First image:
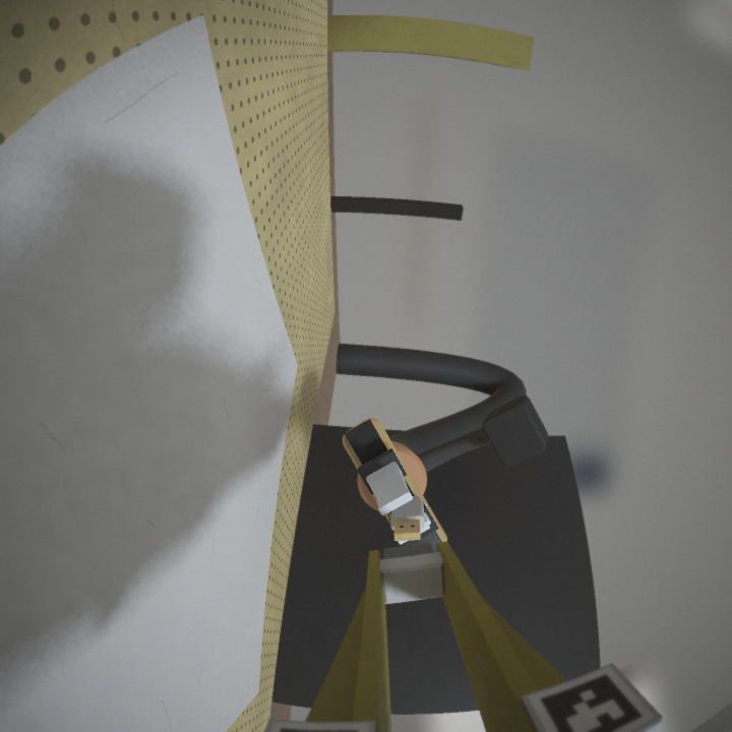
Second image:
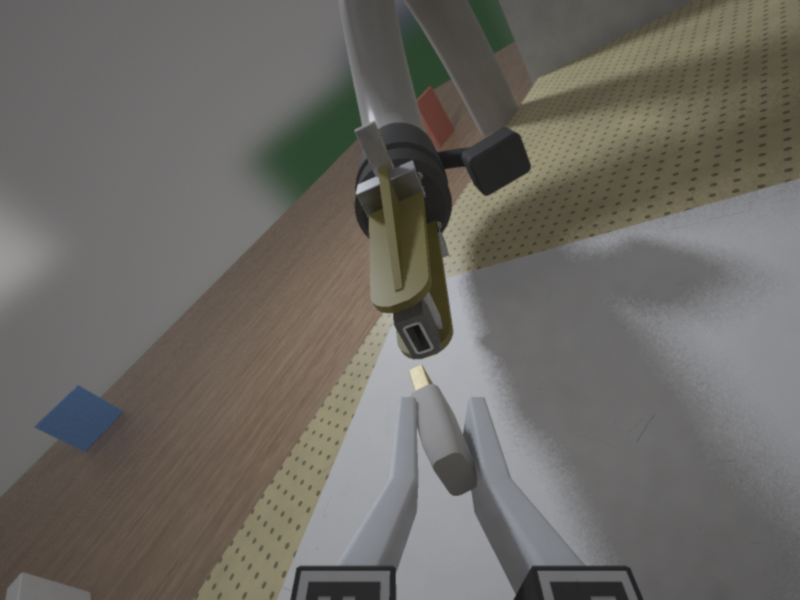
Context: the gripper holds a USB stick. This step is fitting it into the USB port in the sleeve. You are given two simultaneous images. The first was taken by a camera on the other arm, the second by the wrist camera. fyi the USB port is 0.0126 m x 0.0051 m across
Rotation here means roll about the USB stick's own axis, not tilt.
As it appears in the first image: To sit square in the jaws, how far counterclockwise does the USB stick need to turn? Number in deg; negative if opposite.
26

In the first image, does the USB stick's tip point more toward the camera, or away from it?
toward

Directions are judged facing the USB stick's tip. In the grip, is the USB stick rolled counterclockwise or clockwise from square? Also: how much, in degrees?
26° clockwise

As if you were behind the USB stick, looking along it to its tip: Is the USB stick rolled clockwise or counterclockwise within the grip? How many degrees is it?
26° counterclockwise

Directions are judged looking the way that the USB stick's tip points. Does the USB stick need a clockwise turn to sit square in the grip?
yes
